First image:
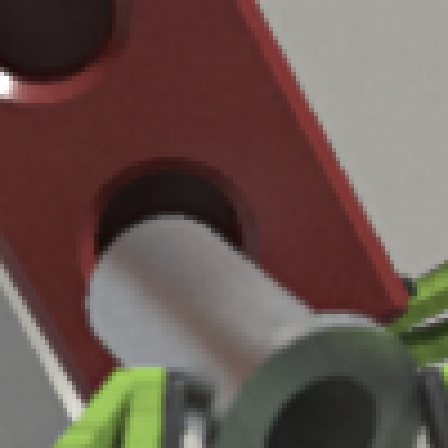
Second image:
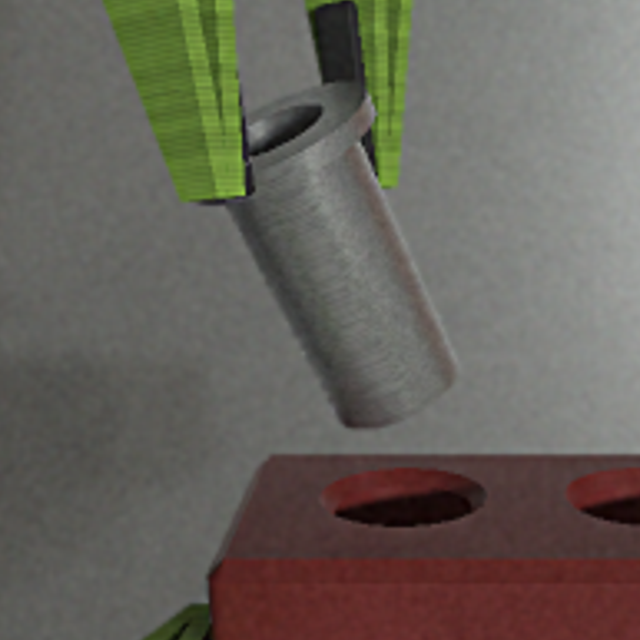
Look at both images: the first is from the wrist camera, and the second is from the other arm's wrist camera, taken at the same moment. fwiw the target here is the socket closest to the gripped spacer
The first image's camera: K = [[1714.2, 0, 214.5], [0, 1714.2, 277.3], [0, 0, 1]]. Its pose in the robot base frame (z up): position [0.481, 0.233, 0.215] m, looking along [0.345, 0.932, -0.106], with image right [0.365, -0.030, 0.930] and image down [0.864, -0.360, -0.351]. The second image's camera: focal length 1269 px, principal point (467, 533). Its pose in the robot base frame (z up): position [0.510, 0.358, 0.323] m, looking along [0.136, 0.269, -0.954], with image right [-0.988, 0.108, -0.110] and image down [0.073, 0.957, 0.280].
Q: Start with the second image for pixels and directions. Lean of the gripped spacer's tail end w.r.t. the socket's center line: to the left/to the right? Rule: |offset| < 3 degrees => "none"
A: Left
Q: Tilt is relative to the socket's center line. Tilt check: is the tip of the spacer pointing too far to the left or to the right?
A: right
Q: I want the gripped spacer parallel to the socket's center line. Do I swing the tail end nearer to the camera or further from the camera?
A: Further
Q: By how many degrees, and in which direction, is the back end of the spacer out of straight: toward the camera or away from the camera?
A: 14°, toward the camera
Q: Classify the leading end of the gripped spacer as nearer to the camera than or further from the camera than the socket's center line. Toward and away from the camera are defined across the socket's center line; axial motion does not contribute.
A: Further
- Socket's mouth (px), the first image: (170, 247)
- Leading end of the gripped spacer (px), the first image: (158, 289)
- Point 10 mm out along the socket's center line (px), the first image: (176, 269)
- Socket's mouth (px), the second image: (403, 495)
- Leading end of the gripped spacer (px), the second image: (396, 388)
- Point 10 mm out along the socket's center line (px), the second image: (401, 404)
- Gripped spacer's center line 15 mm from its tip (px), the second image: (336, 264)
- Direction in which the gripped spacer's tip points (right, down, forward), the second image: [0.36, 0.74, 0.57]
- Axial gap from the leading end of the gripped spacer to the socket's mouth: 11.1 mm
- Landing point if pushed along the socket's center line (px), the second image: (398, 488)
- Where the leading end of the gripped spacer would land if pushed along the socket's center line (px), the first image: (153, 263)
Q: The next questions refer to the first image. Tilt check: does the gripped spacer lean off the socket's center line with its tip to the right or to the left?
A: Left
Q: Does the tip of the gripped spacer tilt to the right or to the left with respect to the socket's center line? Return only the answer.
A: Left
